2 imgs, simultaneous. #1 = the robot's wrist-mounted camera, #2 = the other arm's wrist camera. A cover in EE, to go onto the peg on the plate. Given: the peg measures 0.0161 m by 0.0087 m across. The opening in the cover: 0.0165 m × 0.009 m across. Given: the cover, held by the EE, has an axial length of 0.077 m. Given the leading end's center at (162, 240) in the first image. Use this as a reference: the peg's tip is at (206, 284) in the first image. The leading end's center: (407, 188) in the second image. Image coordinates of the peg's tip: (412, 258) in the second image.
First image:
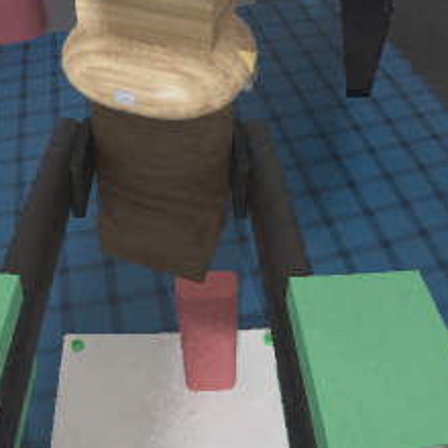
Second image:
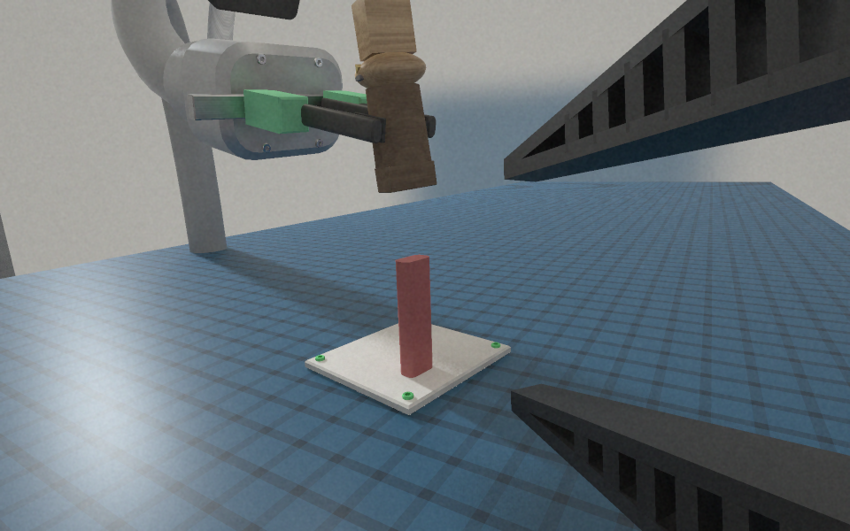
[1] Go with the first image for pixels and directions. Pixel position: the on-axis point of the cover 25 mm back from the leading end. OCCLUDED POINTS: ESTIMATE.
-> (161, 159)
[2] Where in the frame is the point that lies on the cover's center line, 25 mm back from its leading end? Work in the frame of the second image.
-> (399, 131)
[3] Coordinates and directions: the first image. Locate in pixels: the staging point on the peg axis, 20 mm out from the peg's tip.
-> (203, 233)
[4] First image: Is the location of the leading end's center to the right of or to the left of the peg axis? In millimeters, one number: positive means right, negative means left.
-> -9.2
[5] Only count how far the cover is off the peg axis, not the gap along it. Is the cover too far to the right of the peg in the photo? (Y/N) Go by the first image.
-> N
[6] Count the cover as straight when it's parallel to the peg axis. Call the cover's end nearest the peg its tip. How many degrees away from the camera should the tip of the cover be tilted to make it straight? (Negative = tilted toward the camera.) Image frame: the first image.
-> -5°
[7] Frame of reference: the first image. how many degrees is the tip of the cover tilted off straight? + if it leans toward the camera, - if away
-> -5°
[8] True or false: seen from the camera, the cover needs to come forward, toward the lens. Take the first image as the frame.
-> False
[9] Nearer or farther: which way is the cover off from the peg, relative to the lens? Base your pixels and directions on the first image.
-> Nearer
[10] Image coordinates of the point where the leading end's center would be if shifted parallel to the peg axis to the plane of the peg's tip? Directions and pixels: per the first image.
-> (172, 316)
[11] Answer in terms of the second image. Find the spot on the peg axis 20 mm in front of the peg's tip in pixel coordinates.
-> (410, 212)
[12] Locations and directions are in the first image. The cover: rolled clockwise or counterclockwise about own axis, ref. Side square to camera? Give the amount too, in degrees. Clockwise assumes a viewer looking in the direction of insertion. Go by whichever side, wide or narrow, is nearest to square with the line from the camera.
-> 21° clockwise
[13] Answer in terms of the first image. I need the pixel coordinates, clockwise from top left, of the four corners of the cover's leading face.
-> (127, 200), (225, 227), (202, 285), (98, 252)
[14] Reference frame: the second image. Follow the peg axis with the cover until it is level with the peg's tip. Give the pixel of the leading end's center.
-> (410, 252)
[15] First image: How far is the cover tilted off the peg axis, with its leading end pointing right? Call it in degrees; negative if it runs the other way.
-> -4
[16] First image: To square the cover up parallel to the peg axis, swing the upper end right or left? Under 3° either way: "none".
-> Left
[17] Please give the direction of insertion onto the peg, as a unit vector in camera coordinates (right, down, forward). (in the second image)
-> [0.03, 0.97, 0.23]
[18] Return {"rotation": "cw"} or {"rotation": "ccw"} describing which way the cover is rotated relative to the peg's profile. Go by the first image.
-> {"rotation": "cw"}
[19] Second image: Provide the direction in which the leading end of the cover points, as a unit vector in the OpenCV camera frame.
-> [0.14, 0.96, 0.23]
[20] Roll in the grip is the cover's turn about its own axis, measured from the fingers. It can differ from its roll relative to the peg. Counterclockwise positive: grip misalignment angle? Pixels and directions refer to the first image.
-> -20°
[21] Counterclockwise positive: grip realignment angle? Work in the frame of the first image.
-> +20°
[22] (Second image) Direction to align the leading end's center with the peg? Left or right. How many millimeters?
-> 1.0 mm right
